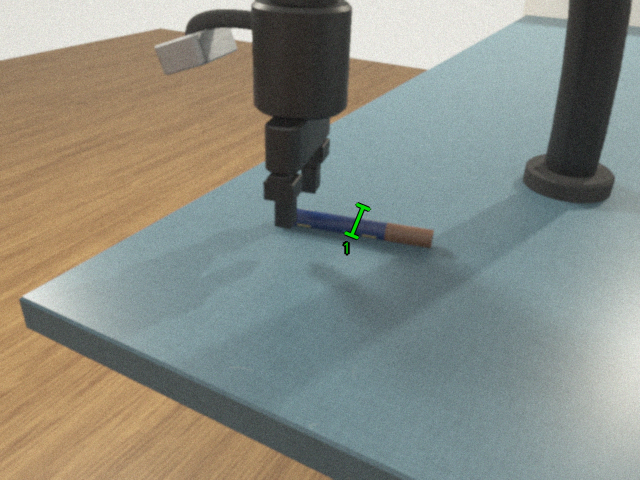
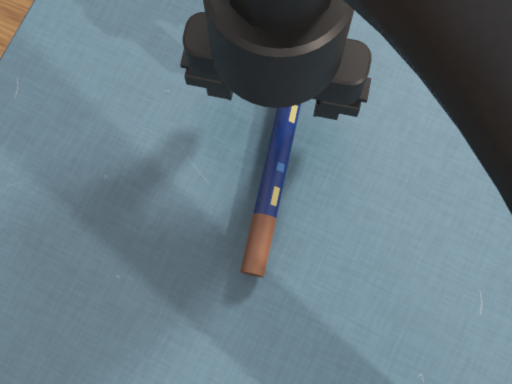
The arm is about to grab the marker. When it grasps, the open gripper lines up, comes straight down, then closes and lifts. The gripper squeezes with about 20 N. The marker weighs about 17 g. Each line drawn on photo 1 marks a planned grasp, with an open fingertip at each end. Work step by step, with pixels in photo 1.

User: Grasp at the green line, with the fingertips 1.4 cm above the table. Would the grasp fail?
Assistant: Open fingertips: [351, 235] and [363, 206]
Way in: clear.
The fingers overlap it by 0.2 cm from their tips.
They meet a corner or a slope.
That's too steep for friction to hold.
Answer: Yes.
